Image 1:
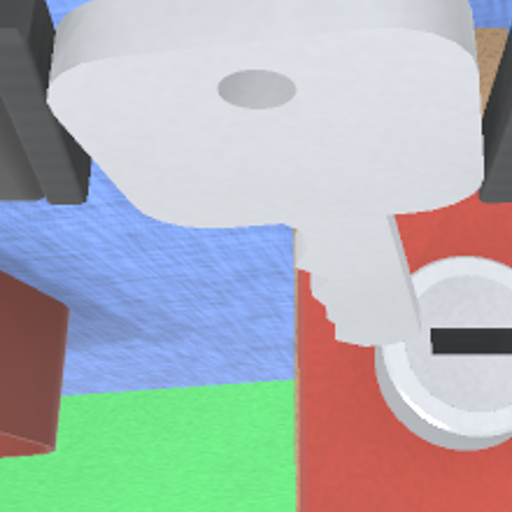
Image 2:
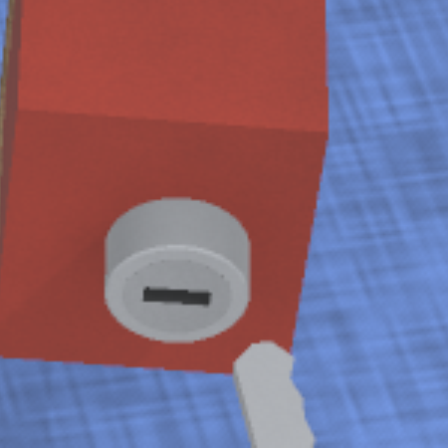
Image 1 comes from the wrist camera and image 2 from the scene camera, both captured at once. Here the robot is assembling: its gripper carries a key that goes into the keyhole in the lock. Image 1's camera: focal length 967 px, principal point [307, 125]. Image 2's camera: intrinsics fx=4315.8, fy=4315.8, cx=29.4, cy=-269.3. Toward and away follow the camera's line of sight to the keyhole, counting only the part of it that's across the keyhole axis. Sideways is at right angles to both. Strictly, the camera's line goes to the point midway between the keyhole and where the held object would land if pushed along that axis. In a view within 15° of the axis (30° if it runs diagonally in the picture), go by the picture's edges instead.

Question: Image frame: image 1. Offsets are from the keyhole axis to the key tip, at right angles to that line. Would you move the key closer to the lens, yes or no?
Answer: No
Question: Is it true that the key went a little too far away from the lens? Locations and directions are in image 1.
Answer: No
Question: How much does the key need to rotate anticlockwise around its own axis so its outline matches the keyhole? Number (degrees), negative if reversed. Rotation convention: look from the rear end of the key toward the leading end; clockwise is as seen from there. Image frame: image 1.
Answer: 0
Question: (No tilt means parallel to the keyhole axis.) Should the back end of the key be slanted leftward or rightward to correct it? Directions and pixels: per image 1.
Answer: It should be slanted rightward.
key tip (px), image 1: [377, 332]
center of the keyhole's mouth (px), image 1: [473, 341]
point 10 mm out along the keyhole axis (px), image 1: [490, 314]
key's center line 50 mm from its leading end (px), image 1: [264, 75]
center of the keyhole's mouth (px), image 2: [177, 296]
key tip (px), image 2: [261, 348]
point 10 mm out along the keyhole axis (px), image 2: [176, 352]
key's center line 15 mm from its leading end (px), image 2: [284, 436]
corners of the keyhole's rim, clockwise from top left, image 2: [144, 286], [211, 291], [209, 305], [142, 300]
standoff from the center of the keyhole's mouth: 9.6 mm
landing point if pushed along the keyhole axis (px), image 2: [260, 294]
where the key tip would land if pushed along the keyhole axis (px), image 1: [369, 356]
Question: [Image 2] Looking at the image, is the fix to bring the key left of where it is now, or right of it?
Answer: The fix is to bring it left.
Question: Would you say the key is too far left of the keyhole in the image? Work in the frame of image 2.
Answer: No
